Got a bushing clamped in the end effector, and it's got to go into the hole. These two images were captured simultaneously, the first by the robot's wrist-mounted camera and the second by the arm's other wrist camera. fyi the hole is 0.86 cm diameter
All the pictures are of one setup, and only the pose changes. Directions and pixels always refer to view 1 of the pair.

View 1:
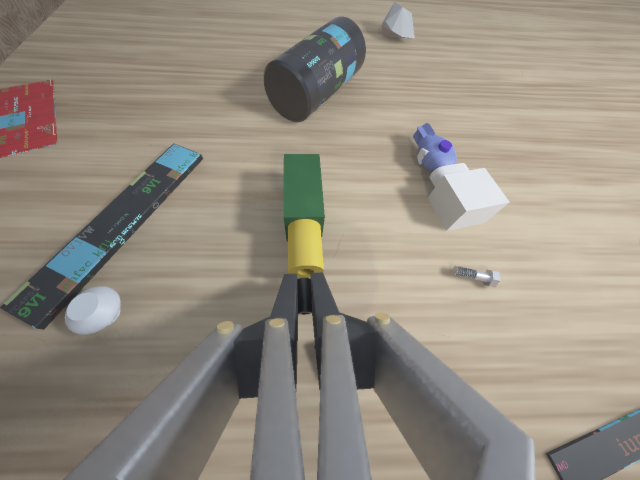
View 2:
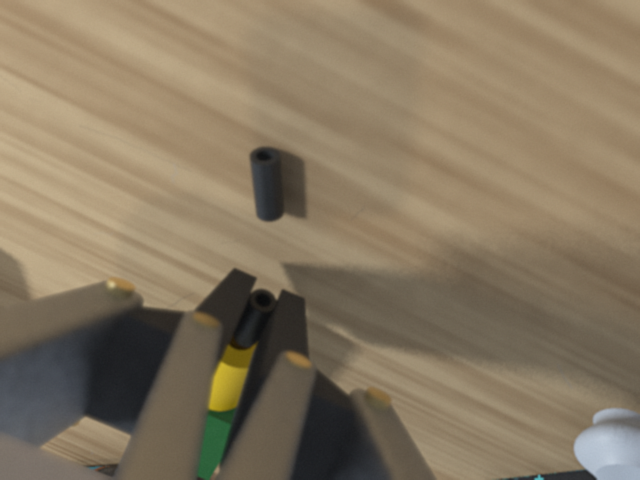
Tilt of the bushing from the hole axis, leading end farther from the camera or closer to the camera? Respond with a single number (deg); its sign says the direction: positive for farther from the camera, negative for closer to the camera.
0
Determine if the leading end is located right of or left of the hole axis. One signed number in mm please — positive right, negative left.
-1.3
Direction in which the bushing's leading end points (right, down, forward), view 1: [-0.06, -0.88, 0.46]
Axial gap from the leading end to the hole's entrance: 4.9 mm

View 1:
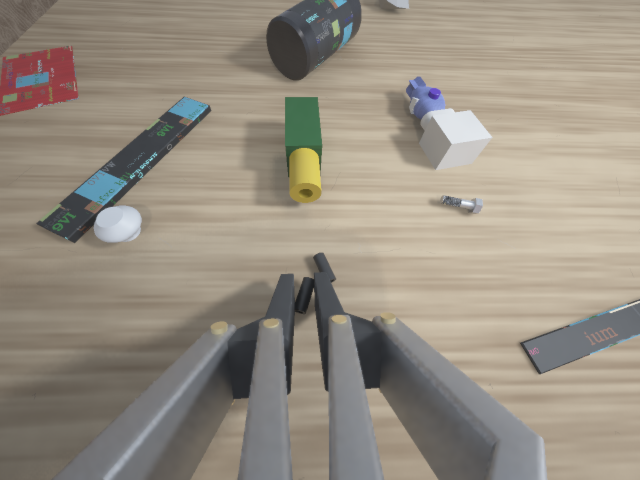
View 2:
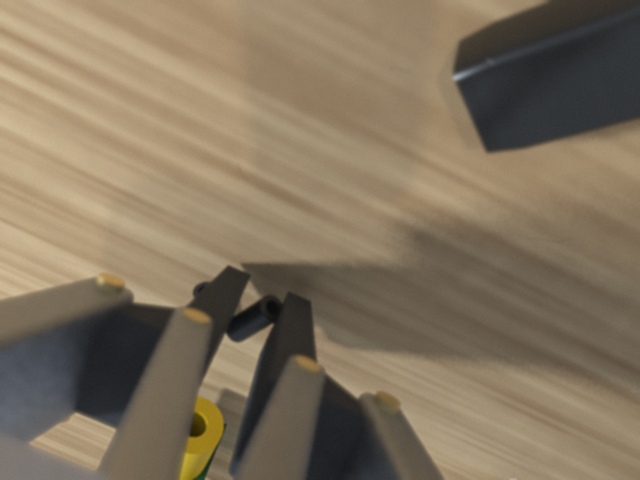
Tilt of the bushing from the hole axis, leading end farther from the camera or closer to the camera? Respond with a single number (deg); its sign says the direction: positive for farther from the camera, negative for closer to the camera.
2
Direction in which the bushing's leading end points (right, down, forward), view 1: [0.27, -0.83, 0.48]
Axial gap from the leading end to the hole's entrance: 51.9 mm
